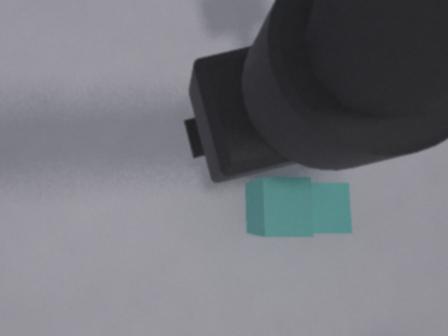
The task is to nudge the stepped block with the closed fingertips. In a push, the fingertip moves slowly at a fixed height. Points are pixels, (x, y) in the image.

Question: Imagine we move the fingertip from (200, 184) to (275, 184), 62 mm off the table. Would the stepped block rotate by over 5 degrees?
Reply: Yes
